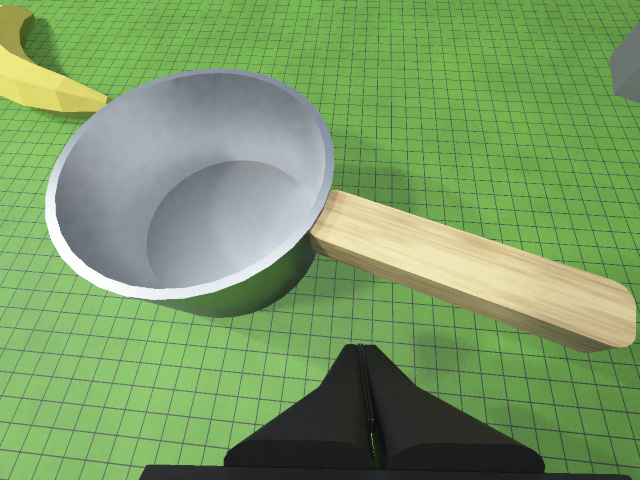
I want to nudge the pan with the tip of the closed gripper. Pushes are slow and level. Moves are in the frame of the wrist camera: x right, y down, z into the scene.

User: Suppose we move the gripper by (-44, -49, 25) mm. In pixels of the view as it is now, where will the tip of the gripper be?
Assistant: (246, 209)

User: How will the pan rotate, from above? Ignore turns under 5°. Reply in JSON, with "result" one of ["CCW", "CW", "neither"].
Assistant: {"result": "neither"}

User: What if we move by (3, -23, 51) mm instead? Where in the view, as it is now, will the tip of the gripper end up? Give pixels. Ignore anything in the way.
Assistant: (352, 267)

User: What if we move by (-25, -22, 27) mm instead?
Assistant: (292, 273)

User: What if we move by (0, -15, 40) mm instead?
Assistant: (349, 286)

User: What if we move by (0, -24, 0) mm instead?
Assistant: (360, 276)

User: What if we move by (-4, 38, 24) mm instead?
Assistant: (342, 420)

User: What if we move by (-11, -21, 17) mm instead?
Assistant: (325, 279)
